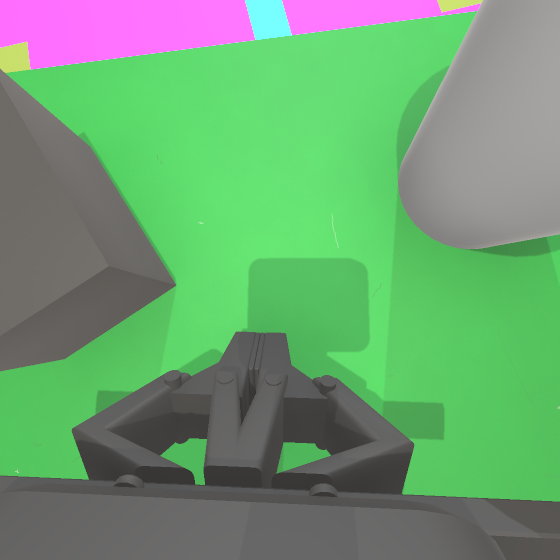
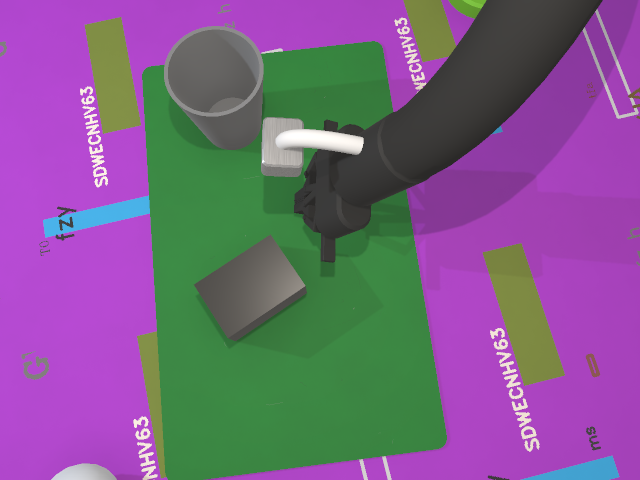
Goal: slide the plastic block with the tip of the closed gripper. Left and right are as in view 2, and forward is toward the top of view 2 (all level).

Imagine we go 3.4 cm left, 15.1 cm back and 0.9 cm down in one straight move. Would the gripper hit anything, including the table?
Yes.
